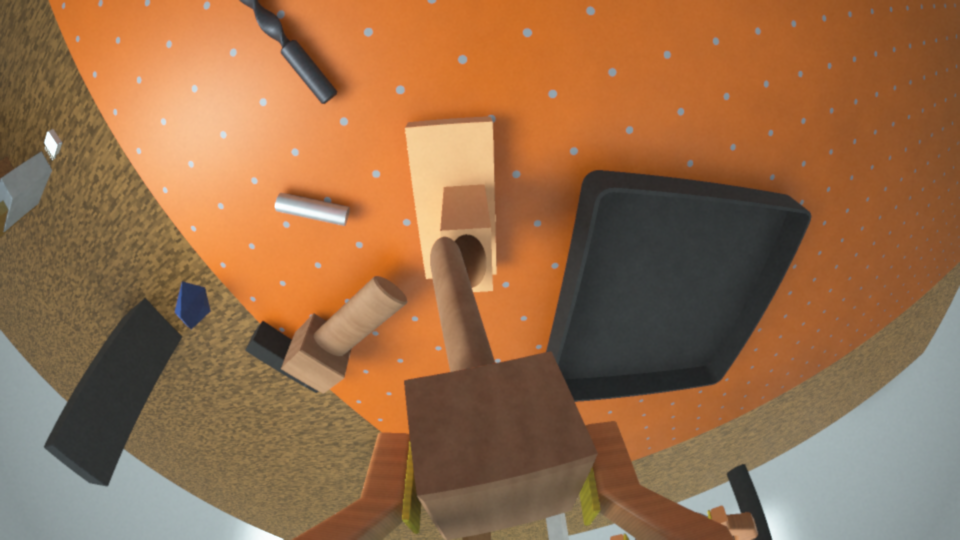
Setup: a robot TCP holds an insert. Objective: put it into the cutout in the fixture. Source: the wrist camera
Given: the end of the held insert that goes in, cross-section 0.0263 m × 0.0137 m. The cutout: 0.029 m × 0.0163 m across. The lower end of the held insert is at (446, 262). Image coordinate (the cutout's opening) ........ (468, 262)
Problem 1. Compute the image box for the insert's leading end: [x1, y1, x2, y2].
[432, 237, 459, 284]

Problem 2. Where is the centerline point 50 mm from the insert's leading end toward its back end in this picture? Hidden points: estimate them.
(467, 349)

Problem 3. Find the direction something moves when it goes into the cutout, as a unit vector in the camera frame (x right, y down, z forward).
[-0.05, -0.58, 0.81]

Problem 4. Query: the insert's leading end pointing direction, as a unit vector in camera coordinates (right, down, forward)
[-0.21, -0.56, 0.80]

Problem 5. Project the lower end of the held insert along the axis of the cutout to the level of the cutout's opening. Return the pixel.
(446, 255)

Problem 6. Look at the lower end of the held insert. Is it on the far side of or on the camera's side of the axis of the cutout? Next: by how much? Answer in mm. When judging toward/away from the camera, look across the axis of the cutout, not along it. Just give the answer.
Camera's side, 4 mm

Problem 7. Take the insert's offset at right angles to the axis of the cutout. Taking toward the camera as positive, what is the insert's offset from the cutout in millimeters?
4 mm

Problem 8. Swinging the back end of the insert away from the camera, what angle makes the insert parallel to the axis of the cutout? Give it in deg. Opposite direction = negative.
1

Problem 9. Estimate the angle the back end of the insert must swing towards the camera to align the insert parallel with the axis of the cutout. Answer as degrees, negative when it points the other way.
-1

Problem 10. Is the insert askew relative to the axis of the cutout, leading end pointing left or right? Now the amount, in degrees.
Left, 9°

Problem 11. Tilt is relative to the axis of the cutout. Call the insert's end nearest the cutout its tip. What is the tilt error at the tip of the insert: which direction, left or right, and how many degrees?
Left, 9°

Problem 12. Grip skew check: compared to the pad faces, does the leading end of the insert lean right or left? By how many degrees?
Left, 11°

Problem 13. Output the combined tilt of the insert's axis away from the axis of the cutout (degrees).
9°
